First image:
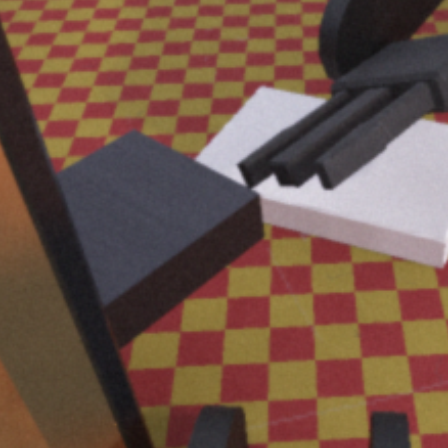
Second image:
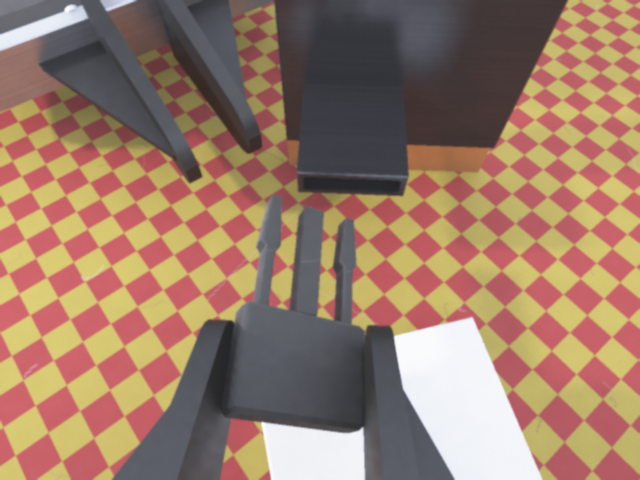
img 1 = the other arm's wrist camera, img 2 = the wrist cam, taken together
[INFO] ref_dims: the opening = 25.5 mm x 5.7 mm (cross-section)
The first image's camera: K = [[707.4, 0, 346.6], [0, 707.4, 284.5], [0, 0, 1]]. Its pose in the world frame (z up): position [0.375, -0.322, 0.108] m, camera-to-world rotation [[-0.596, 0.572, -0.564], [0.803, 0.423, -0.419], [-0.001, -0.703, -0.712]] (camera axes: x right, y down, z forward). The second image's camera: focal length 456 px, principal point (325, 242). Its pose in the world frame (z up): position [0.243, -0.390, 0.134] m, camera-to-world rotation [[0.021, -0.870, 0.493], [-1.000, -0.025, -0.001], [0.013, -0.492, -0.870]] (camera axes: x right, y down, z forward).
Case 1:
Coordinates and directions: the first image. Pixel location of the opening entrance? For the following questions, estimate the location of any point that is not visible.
(199, 180)
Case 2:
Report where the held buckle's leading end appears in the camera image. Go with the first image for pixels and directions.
(282, 176)
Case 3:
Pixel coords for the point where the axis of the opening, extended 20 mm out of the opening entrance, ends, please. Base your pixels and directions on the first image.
(280, 126)
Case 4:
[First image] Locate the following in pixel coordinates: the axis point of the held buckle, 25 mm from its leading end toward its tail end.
(373, 107)
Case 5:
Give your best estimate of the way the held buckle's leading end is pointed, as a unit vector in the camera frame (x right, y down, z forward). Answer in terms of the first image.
[-0.62, 0.58, -0.53]
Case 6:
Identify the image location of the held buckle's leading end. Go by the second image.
(311, 212)
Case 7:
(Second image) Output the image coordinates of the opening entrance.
(351, 185)
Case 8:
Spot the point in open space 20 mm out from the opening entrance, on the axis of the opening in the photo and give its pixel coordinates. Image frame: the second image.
(350, 252)
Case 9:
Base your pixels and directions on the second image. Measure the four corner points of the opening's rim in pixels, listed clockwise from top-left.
(302, 176), (402, 180), (398, 193), (303, 189)
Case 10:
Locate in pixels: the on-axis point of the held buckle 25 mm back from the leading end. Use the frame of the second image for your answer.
(303, 304)
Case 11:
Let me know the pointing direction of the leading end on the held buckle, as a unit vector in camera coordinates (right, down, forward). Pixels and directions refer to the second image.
[0.05, -0.85, 0.52]
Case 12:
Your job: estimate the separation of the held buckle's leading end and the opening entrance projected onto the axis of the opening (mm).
9.0 mm
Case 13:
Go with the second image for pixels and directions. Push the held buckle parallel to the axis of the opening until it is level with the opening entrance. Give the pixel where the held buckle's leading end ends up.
(313, 183)
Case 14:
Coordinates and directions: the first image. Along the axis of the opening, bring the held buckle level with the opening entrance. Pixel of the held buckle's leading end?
(244, 203)
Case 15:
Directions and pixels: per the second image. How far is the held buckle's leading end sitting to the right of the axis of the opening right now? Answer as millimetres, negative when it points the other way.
-10.0
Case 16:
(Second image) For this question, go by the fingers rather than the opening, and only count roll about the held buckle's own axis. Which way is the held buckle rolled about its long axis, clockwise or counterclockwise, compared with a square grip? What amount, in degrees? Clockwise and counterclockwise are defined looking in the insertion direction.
Clockwise, 25°
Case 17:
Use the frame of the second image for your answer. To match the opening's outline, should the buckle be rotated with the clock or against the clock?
against
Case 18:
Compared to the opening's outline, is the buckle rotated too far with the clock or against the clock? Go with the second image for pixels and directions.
with
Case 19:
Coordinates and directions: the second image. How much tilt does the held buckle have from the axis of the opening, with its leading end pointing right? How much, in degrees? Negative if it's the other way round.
1
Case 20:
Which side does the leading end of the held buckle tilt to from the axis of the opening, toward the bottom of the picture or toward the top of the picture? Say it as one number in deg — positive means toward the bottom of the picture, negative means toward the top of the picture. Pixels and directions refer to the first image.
1
